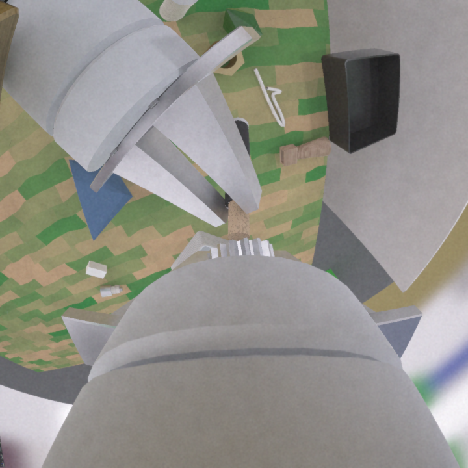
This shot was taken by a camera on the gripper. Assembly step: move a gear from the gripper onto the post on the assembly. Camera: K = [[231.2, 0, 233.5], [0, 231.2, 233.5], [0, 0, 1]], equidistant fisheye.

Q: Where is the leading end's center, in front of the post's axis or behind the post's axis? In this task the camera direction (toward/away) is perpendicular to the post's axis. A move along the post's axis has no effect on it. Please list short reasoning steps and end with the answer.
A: Leading end at (240, 251), post at (238, 237)
Gap along the axis ≈ 6.7 mm
Pushed straight on, it lands at (240, 239)
Its miss has a component of 2.2 px away from the viewer
Scale that way ≈ 0.82 px/mm
Offset = 2.2 / 0.82 = 2.7 mm
So: Behind
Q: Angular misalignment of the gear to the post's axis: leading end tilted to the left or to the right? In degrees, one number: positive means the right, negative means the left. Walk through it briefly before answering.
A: Leading end at (240, 251)
10 mm back along its center line: (242, 270)
If it were straight, that would be at (240, 270)
The difference has a component of 2.7 px to the right
At about 2.06 px/mm, that's 2.7 / 2.06 = 1.3 mm
Its rear end leans asin(1.3 / 10) = 7° that way, so its leading end points to the left
So: -7
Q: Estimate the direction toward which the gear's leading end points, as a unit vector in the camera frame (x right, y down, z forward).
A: [-0.13, -0.90, 0.43]
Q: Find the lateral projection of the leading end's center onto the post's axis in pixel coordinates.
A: (238, 249)
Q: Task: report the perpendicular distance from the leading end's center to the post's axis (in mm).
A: 2.8
